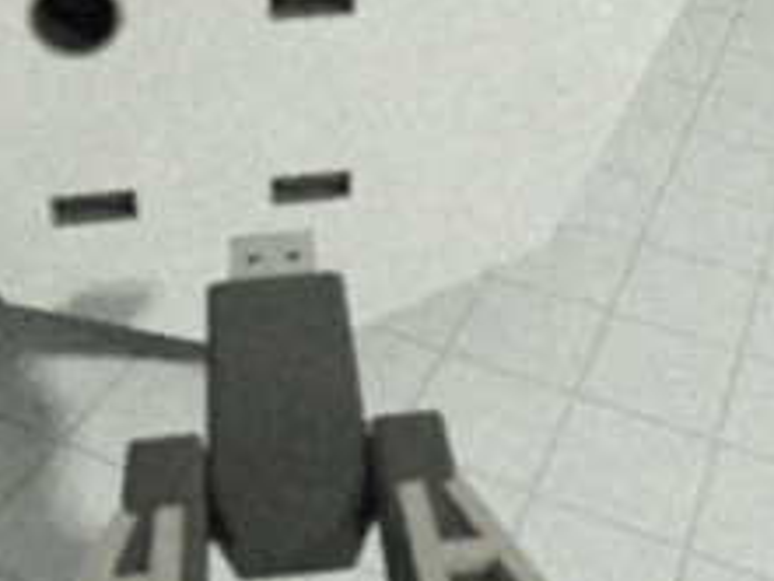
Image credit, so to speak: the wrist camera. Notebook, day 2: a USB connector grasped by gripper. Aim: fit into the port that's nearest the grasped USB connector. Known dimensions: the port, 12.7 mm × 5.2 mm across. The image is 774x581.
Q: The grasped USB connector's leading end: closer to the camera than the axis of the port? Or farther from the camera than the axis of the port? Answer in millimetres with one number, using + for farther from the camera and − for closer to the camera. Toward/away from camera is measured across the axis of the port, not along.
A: -6
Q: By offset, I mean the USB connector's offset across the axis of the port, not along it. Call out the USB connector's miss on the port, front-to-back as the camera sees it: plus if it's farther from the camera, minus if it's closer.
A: -6 mm
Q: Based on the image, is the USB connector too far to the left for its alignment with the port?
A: Yes
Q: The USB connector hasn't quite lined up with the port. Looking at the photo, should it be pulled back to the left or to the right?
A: It should be pulled back to the right.
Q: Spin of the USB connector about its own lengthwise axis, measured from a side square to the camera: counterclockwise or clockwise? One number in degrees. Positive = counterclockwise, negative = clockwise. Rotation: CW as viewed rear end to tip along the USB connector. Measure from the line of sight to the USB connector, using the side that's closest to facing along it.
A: 0.0
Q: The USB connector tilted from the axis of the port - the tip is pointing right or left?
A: Right
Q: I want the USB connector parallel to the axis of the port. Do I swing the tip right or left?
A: Left
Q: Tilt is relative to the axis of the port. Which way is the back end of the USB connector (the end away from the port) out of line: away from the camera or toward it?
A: Away from the camera
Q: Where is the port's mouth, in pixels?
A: (311, 187)
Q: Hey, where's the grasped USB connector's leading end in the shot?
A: (271, 243)
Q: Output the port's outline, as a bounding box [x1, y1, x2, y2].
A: [272, 170, 350, 204]
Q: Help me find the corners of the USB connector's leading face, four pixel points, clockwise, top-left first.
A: (228, 234), (313, 227), (314, 251), (231, 258)
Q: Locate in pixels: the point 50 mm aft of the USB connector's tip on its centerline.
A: (295, 547)
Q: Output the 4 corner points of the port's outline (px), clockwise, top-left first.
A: (272, 178), (350, 170), (349, 197), (272, 204)
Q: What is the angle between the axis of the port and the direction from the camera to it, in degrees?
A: 35.5 deg
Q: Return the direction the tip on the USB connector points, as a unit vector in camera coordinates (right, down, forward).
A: [-0.10, -0.51, 0.86]
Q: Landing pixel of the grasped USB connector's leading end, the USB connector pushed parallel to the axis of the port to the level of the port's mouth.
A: (255, 168)
